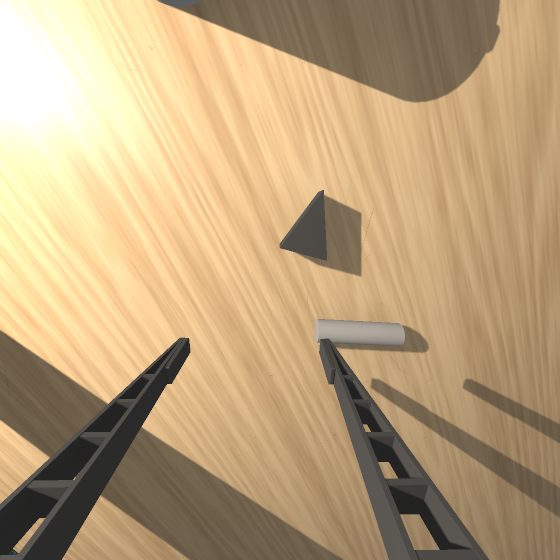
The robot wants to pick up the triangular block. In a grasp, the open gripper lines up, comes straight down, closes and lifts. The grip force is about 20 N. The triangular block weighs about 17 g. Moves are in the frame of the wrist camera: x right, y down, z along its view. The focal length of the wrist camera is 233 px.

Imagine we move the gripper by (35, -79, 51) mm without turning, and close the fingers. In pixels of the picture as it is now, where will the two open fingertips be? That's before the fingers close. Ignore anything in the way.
(263, 220) and (354, 222)

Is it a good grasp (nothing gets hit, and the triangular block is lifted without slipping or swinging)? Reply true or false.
true

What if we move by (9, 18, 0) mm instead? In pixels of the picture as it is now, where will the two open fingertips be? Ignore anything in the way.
(207, 379) and (336, 379)

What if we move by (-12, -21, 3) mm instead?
(170, 303) and (297, 305)
